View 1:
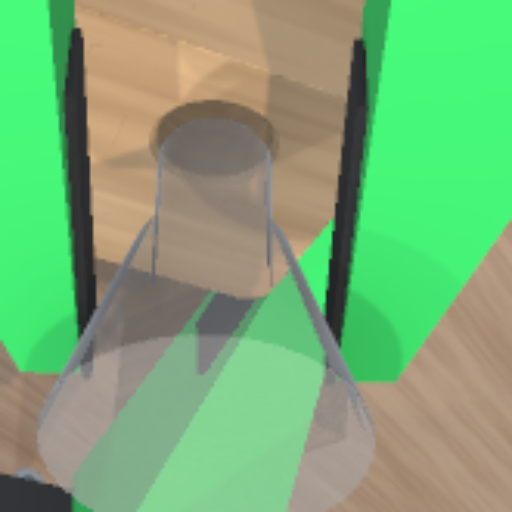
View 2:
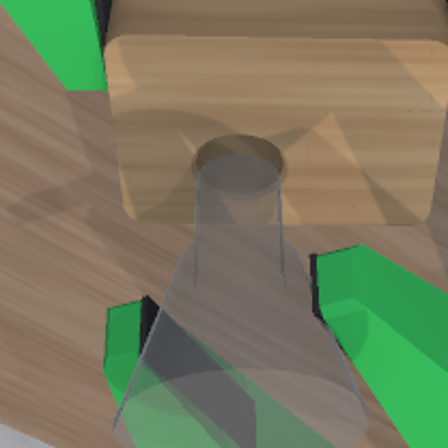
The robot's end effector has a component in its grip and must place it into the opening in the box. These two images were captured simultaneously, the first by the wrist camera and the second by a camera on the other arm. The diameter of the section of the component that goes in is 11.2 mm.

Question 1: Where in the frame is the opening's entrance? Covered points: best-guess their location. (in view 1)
[214, 144]
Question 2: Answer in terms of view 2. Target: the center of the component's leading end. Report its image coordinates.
[238, 178]
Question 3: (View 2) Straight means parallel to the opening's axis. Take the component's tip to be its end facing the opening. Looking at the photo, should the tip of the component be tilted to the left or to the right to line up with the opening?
To the right.
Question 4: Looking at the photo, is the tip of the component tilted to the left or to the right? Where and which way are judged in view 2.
To the left.
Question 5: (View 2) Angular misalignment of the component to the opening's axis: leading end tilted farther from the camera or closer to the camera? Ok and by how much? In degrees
closer, 6°
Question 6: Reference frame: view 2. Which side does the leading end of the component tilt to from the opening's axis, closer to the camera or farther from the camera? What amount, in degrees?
closer, 6°
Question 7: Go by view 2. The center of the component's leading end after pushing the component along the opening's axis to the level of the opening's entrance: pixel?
[238, 168]
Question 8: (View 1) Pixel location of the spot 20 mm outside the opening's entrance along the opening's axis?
[209, 311]
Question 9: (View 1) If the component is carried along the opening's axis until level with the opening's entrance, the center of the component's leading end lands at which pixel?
[215, 144]
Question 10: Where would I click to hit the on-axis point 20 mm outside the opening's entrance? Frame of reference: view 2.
[234, 288]
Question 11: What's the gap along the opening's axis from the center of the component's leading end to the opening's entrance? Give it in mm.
1.8 mm
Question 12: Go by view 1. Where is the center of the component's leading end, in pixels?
[214, 158]
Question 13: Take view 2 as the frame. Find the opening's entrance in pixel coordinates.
[239, 168]
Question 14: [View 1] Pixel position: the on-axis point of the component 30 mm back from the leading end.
[208, 398]
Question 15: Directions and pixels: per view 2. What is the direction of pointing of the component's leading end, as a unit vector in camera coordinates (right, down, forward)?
[-0.05, -0.79, 0.62]
